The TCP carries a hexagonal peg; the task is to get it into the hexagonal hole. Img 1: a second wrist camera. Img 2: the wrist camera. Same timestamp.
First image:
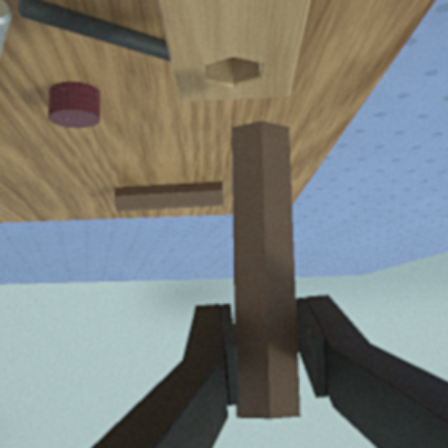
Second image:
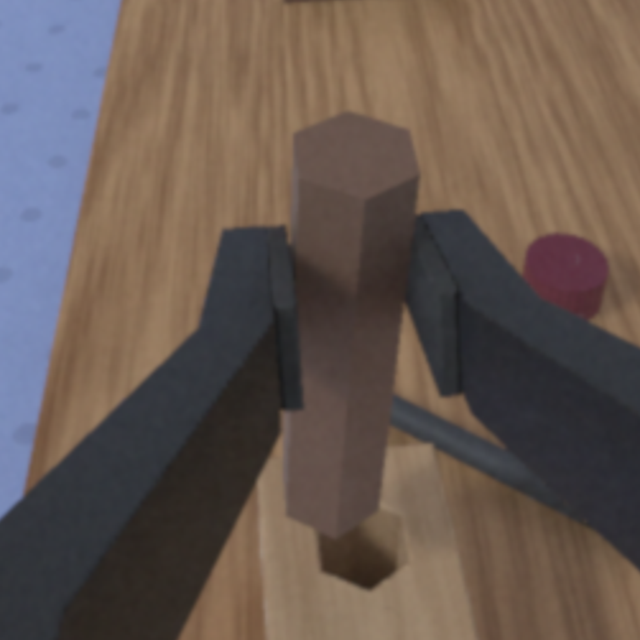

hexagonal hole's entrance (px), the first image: (233, 72)
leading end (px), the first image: (259, 133)
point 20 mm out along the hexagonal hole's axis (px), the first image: (237, 150)
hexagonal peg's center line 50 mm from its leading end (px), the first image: (265, 348)
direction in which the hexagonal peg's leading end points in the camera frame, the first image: [-0.02, -0.97, 0.23]
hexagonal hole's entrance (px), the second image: (362, 541)
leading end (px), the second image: (330, 489)
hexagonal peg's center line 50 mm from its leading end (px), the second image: (348, 243)
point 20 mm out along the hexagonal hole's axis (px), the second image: (365, 462)
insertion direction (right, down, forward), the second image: [0.00, 0.82, 0.57]
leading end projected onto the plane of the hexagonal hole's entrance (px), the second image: (328, 553)
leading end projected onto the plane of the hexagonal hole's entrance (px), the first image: (255, 68)

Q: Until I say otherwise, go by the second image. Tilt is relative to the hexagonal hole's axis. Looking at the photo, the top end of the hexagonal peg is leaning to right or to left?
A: right

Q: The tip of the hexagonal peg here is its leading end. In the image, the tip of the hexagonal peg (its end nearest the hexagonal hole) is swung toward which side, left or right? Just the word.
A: left

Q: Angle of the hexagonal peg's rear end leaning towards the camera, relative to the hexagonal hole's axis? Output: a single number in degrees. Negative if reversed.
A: +0.8

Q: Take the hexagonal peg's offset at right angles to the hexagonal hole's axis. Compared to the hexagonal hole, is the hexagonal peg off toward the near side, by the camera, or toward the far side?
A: Toward the near side, 2 mm.
